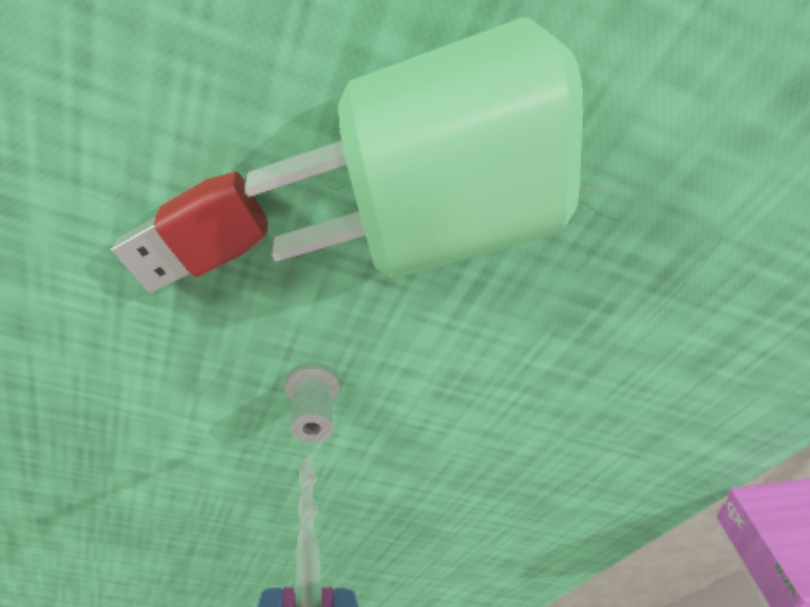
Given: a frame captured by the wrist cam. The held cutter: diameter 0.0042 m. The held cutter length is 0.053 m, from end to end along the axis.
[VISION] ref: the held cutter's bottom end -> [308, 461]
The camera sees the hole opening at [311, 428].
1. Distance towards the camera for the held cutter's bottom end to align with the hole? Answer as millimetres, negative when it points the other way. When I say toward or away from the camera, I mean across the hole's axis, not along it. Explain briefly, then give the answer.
Leading end at [308, 461], hole at [311, 428]
Gap along the axis ≈ 9.3 mm
Pushed straight in, it lands at [308, 431]
Its miss has a component of 3.0 px further from the camera
Scale that way ≈ 2.63 px/mm
Offset = 3.0 / 2.63 = 1.1 mm
Answer: +1.1
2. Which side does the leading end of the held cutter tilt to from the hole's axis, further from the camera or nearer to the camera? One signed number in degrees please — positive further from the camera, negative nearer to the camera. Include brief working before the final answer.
If it were straight, the held cutter would be seen about 52° from end-on
It's seen about 35° from end-on
Its tail end leans 52 - 35 = 17° nearer to the camera, so its leading end points further from the camera
Answer: +17
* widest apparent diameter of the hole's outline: 19 px
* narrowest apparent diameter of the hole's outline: 13 px
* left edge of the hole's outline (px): [302, 428]
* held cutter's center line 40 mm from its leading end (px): [308, 594]
